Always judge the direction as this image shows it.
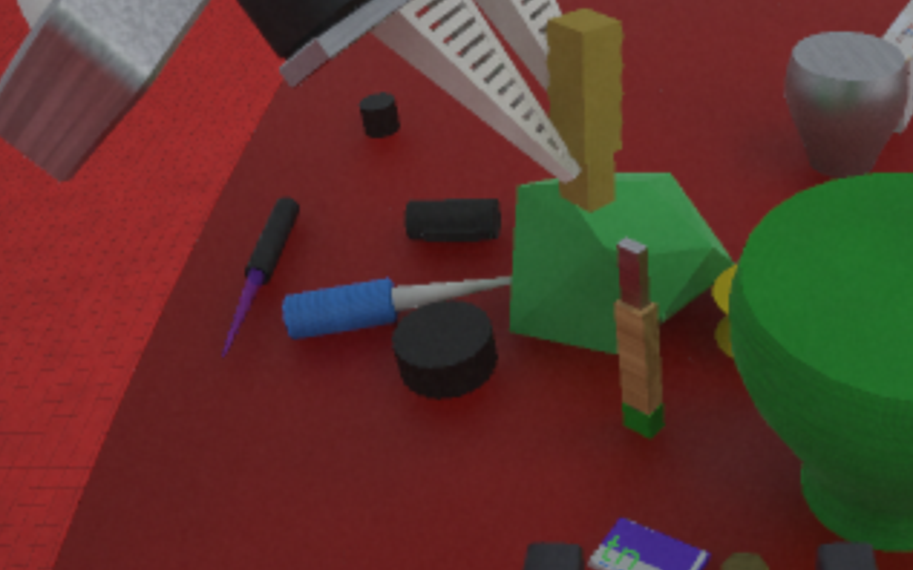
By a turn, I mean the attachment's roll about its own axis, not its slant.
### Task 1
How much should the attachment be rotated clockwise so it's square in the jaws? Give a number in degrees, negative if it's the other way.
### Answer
-24
